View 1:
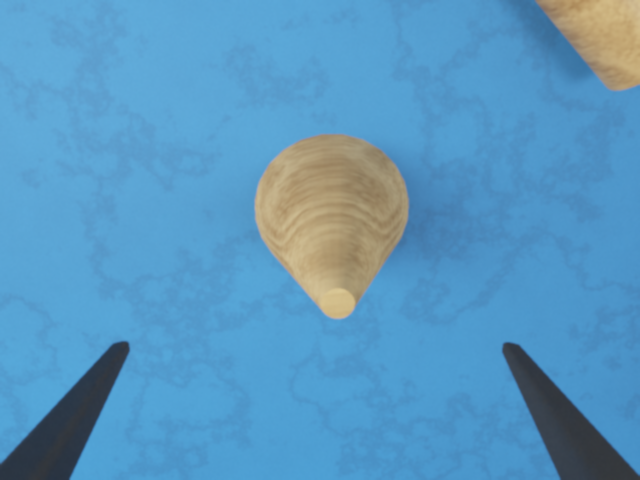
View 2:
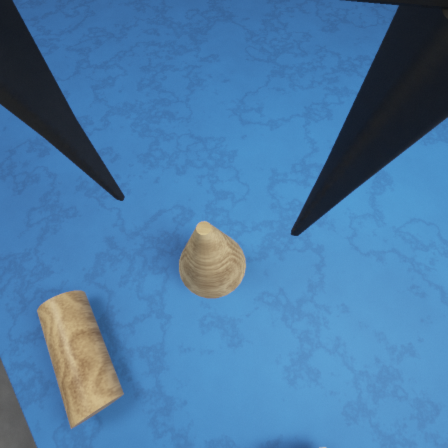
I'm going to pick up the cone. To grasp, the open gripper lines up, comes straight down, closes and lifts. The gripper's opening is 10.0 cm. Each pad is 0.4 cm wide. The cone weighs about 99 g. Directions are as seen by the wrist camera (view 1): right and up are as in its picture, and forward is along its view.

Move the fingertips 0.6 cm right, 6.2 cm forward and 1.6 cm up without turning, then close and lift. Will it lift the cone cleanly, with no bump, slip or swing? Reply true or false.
true
